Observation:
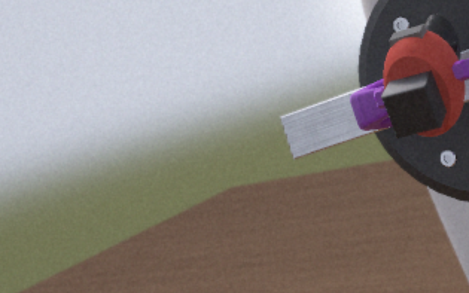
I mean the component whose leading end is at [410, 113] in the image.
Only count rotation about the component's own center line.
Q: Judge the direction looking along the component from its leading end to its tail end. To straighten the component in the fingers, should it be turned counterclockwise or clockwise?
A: Counterclockwise

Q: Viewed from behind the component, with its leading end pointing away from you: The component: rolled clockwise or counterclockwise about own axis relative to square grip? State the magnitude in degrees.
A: 4° counterclockwise

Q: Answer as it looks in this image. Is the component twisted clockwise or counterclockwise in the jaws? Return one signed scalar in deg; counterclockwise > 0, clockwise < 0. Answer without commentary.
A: -4

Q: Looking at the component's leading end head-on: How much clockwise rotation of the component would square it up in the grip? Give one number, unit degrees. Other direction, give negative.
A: -4
